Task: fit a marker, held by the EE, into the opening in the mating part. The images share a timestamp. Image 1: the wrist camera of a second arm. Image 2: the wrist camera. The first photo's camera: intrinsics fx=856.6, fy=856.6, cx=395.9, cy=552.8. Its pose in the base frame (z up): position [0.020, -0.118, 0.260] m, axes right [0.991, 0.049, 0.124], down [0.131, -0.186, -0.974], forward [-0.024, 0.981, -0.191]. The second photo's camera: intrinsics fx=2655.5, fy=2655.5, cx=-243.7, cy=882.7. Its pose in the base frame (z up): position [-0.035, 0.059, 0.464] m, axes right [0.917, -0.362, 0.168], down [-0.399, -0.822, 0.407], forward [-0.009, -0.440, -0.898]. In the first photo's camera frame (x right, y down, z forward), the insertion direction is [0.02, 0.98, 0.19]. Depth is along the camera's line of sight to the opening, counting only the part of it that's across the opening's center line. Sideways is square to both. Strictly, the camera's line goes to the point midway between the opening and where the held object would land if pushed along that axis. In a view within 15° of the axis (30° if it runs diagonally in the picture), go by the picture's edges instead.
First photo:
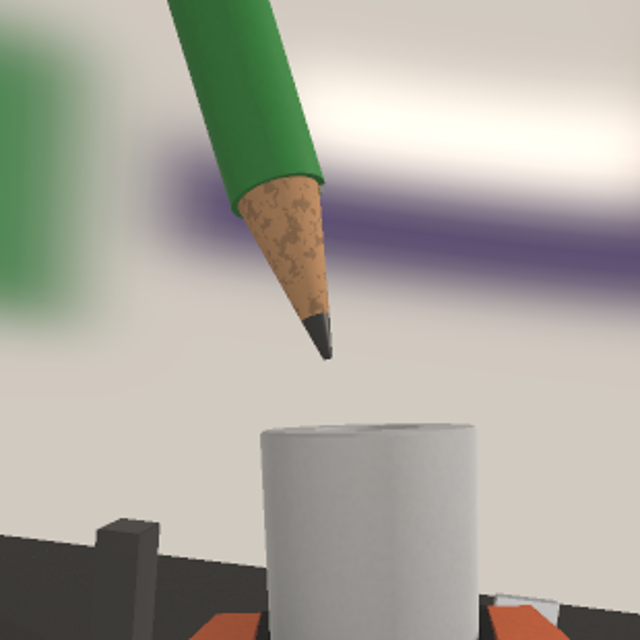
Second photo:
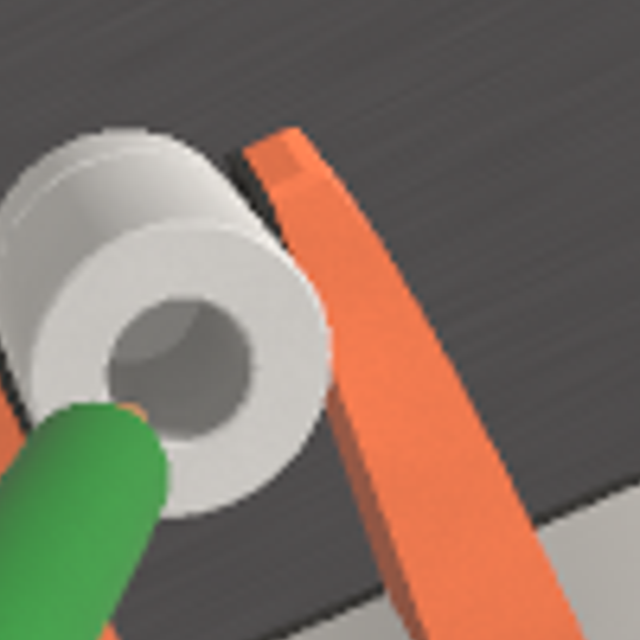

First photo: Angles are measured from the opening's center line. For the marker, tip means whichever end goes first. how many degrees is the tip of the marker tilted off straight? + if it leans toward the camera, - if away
+10°
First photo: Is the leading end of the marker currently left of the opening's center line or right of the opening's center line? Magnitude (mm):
left, 4.6 mm
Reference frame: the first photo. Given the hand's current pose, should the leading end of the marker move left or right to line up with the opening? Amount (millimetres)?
right, 4.6 mm
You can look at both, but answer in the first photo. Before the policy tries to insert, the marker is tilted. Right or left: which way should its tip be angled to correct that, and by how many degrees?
Left, 15 degrees
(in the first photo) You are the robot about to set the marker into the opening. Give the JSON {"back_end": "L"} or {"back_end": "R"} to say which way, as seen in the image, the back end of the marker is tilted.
{"back_end": "L"}
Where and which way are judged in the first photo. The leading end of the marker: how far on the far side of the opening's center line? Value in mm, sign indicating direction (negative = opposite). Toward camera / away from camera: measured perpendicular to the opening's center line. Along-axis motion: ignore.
2.1
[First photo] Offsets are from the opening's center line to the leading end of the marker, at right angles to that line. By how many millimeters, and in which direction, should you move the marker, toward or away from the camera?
2.1 mm toward the camera
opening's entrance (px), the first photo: [369, 427]
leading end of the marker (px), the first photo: [327, 358]
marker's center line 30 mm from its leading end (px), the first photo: [252, 111]
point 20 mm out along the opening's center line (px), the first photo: [364, 249]
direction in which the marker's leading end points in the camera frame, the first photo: [0.29, 0.96, 0.03]
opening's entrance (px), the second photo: [179, 374]
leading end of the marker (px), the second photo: [134, 406]
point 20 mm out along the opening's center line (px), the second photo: [224, 449]
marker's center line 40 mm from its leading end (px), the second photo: [42, 564]
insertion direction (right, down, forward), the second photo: [-0.03, -0.46, 0.89]
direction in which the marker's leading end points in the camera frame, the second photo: [0.28, -0.42, 0.86]
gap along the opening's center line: 8.2 mm
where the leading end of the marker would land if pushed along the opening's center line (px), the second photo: [119, 377]
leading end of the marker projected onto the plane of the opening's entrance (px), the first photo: [330, 428]
